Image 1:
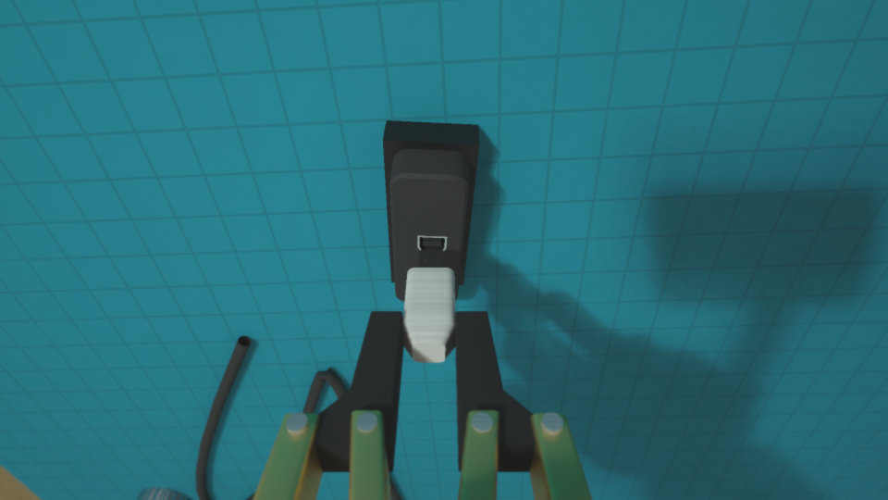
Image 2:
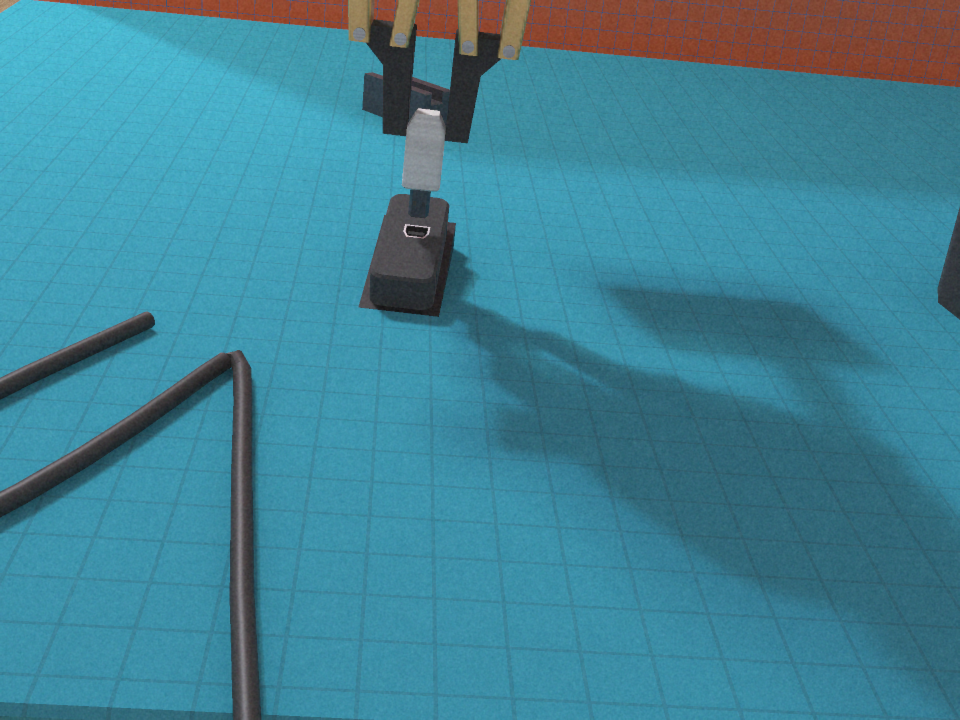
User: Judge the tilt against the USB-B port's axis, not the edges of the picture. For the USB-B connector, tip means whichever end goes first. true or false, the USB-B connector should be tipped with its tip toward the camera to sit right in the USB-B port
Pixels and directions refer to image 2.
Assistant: false
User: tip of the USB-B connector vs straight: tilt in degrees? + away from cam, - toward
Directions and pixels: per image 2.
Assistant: -10°
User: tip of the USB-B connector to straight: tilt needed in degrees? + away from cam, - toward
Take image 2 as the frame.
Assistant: +10°
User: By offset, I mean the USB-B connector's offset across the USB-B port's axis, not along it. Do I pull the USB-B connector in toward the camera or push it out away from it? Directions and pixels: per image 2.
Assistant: Pull it in toward the camera, 1.3 mm.
